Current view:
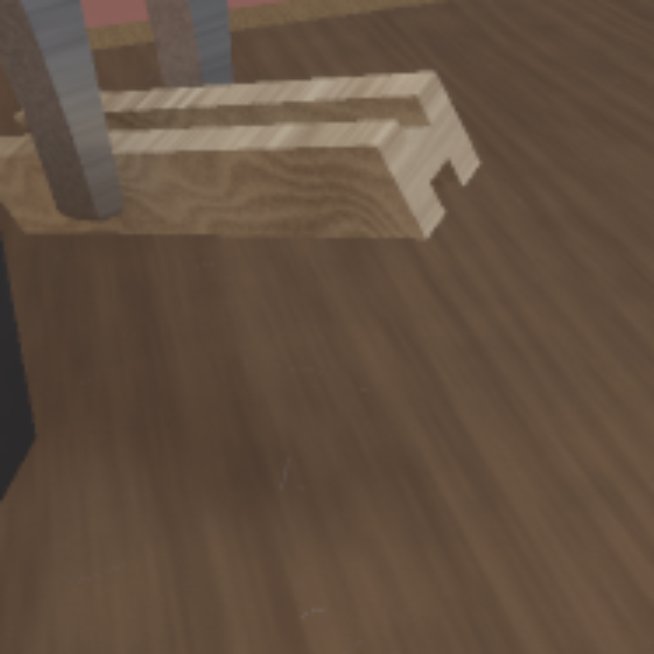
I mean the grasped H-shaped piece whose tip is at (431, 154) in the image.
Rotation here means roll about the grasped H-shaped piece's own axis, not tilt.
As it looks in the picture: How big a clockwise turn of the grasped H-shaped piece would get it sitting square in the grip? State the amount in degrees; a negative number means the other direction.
21
